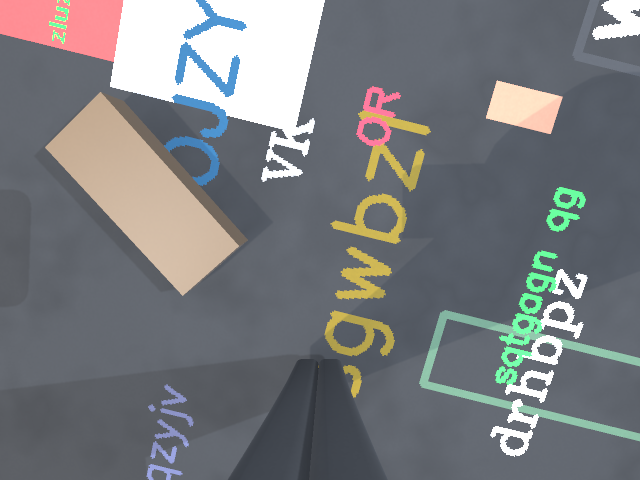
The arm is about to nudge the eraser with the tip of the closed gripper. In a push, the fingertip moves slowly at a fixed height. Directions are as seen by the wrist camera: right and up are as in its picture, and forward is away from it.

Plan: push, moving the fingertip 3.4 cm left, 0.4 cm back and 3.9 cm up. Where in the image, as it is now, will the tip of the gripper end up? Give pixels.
(198, 244)

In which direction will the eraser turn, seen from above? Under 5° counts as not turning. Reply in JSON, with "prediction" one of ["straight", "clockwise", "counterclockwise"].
{"prediction": "straight"}

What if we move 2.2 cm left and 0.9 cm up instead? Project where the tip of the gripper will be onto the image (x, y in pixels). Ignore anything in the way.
(245, 346)

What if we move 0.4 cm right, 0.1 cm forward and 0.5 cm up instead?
(333, 358)

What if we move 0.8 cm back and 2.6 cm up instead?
(319, 292)
